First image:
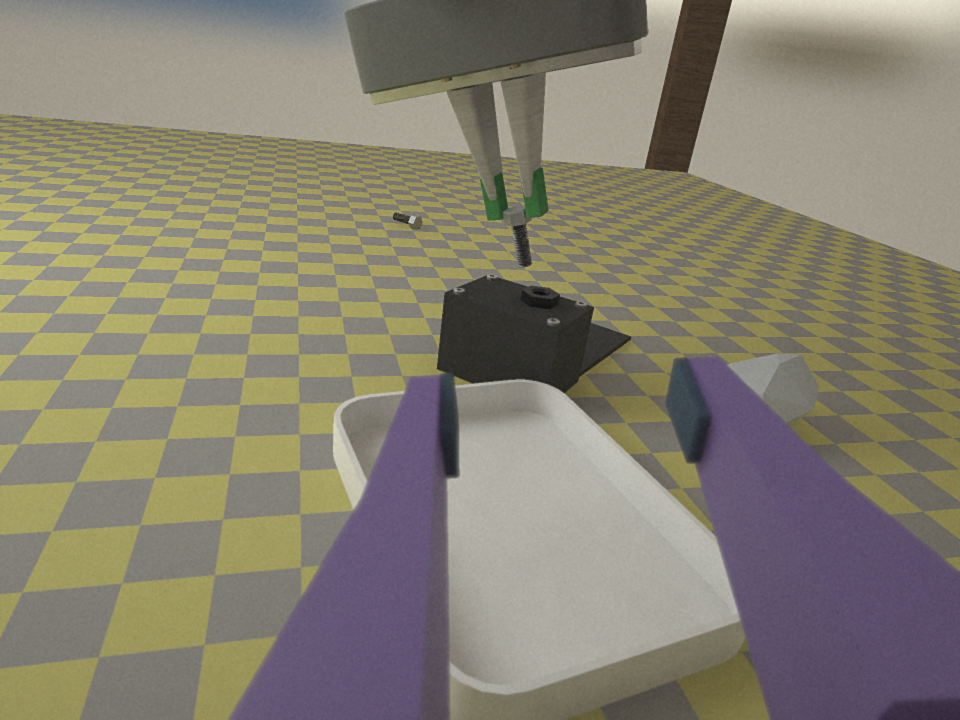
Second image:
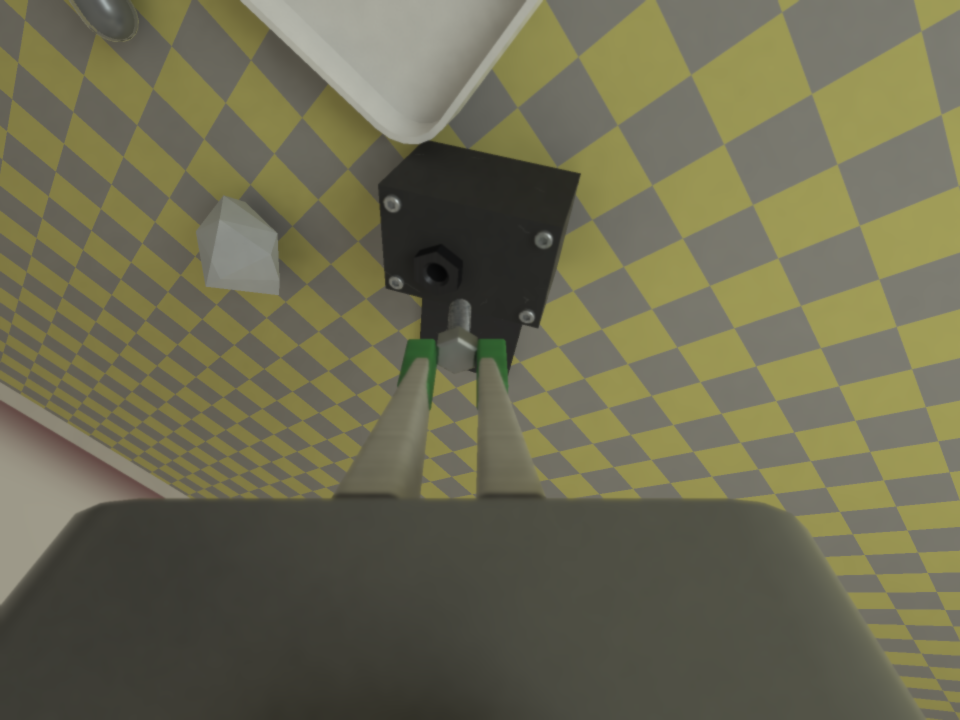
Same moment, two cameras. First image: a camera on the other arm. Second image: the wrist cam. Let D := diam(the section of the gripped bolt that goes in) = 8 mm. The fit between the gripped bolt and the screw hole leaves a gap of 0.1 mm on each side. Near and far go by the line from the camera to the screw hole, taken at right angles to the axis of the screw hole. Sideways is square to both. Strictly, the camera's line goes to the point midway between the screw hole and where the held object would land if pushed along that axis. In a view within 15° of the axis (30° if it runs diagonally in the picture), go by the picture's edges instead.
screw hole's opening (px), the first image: [541, 292]
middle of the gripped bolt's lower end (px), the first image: [525, 265]
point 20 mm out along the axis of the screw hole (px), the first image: [547, 255]
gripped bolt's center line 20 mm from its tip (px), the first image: [519, 228]
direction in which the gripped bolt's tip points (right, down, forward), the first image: [0.19, 0.88, 0.43]
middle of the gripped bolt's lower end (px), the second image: [460, 308]
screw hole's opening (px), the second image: [435, 274]
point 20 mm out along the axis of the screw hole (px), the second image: [415, 306]
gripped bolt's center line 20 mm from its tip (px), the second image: [457, 339]
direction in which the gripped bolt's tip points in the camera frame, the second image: [0.00, -0.61, 0.79]
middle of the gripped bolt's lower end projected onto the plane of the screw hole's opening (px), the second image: [468, 291]
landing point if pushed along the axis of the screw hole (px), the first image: [522, 283]

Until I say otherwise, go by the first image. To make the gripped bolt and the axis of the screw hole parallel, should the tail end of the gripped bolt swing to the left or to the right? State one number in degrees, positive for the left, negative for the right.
-17

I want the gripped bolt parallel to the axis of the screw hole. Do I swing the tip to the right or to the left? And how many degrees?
17° left

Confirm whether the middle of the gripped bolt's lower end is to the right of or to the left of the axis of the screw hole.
left

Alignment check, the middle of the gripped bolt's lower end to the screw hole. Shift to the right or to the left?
right

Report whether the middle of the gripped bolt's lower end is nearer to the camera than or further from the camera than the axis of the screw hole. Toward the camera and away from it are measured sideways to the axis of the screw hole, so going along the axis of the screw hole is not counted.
further

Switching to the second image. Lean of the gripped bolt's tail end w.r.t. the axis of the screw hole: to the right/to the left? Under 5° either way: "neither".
right

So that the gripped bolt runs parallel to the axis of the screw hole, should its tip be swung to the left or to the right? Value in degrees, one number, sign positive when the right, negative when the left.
11
